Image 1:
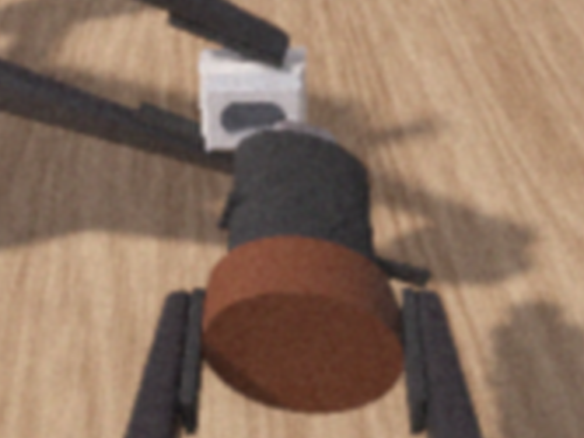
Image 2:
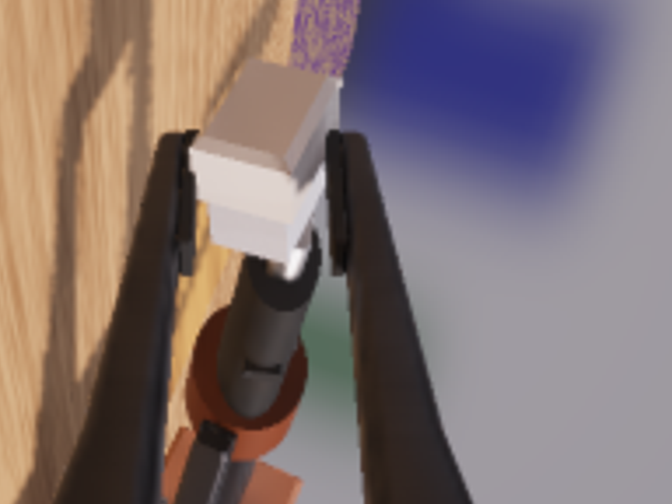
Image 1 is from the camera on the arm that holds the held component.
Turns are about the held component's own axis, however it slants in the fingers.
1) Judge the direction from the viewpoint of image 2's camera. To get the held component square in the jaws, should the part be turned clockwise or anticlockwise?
Clockwise

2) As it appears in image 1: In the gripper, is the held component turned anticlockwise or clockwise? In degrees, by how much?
Clockwise, 19.0 deg

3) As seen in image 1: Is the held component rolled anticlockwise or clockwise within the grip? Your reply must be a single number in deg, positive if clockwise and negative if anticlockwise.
19.0
